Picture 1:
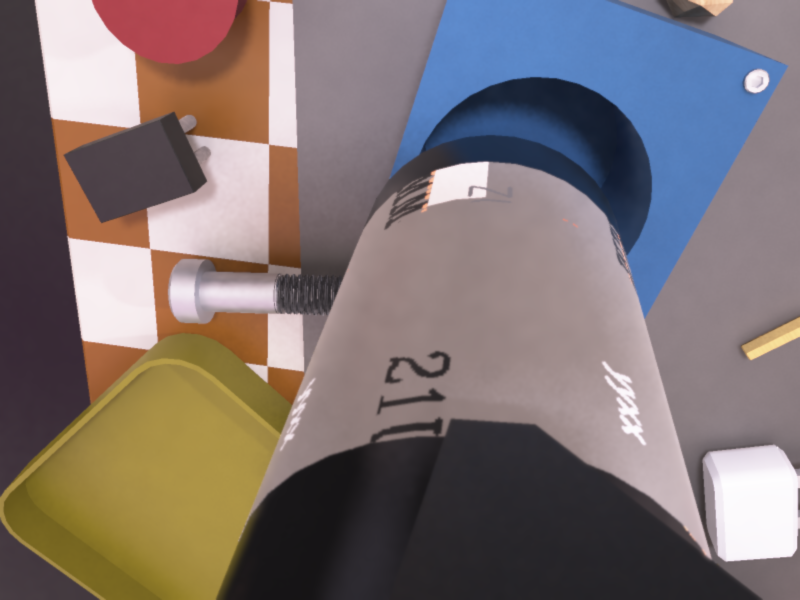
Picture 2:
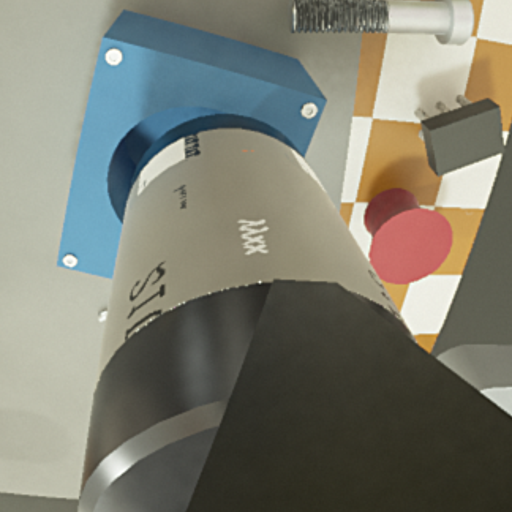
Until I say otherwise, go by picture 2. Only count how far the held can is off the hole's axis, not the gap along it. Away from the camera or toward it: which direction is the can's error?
Toward the camera.
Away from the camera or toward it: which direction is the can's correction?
Away from the camera.
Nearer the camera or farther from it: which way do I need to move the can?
Farther from it.
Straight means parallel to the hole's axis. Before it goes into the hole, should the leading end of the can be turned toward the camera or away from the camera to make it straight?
toward
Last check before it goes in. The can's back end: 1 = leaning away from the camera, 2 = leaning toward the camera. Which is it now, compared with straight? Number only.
2
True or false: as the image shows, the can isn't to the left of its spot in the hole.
True
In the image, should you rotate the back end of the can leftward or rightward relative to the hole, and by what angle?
Leftward, 2°
